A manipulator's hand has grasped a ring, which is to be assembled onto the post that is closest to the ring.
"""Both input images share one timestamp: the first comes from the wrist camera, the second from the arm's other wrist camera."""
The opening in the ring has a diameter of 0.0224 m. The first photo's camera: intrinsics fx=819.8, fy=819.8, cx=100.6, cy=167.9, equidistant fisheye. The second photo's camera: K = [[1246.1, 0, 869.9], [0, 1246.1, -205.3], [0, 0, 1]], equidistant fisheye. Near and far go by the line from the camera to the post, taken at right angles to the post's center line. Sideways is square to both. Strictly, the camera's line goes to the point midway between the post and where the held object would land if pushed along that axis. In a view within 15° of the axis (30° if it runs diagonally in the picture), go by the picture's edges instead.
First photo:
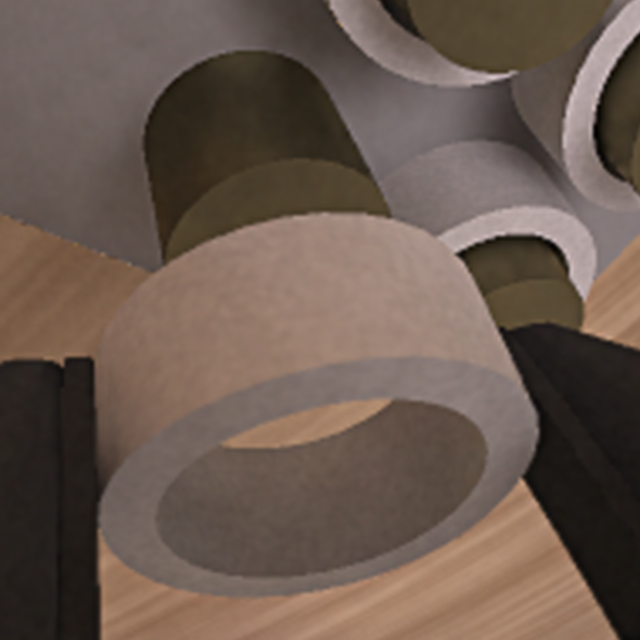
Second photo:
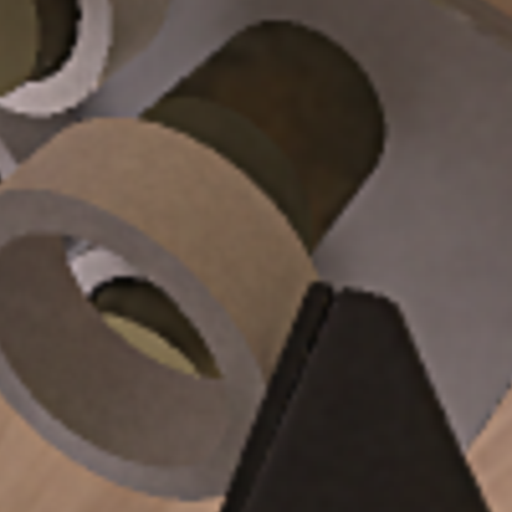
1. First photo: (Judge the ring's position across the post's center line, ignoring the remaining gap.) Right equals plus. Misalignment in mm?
-1.8 mm
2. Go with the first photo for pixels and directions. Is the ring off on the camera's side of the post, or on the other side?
the camera's side
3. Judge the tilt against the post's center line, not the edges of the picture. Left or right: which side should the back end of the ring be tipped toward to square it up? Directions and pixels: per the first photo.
Right
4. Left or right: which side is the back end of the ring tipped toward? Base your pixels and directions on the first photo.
Left
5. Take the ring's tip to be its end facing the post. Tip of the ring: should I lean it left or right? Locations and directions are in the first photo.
Left.
